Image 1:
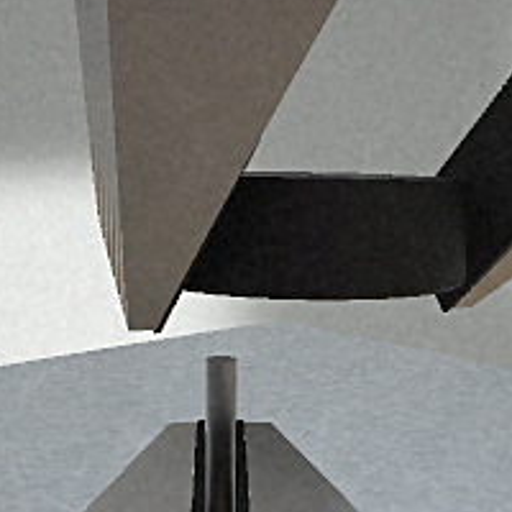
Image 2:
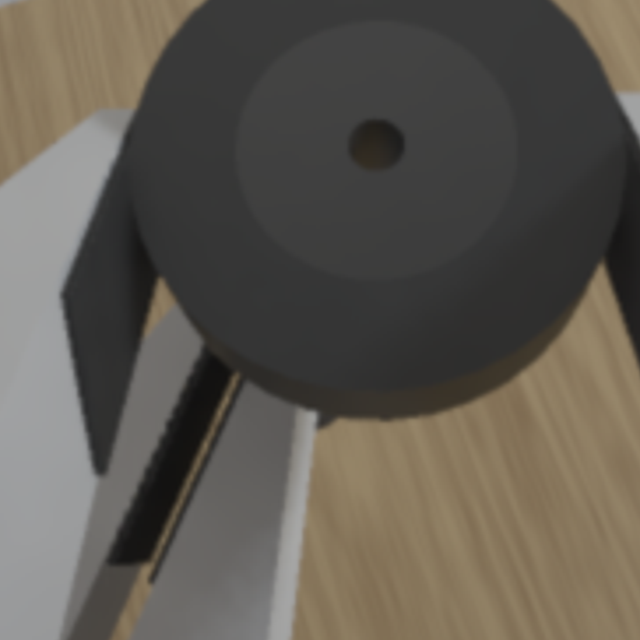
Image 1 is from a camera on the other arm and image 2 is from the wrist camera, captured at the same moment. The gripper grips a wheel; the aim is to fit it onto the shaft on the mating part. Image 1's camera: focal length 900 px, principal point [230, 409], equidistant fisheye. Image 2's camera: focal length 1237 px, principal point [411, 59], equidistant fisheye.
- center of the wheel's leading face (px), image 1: [303, 275]
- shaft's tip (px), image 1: [221, 359]
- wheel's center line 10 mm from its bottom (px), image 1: [304, 205]
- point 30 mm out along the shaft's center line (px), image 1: [222, 138]
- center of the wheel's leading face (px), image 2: [379, 201]
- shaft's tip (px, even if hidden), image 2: [261, 248]
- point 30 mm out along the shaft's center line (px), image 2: [227, 137]
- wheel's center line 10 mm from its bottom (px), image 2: [377, 163]
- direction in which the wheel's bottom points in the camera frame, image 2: [-0.01, 0.46, 0.89]
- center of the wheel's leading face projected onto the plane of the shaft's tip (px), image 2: [380, 236]
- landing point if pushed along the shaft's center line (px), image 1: [301, 349]
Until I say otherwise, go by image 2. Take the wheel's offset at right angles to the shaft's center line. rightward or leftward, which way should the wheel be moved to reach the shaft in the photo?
leftward
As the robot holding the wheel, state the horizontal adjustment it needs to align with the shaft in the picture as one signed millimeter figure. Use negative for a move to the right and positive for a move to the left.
+13 mm
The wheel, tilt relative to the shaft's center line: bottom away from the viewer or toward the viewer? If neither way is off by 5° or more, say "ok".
ok
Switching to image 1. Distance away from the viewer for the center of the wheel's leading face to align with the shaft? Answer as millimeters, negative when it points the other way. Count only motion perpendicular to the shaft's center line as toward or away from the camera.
-7
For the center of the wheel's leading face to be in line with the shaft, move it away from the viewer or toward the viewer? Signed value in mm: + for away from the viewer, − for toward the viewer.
-7
